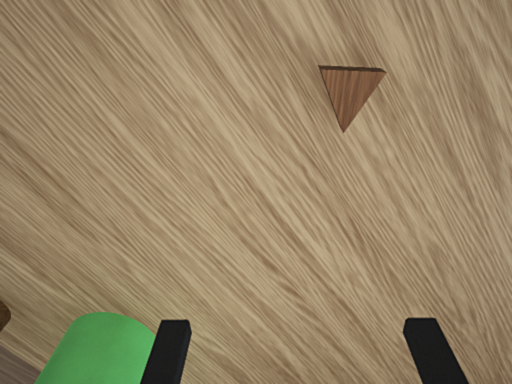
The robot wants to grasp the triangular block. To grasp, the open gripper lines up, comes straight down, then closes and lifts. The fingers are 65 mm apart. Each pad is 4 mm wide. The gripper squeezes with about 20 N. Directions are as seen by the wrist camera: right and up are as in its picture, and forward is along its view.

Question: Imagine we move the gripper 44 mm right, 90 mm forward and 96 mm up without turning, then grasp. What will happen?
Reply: A finger catches its edge, and pushes it aside.
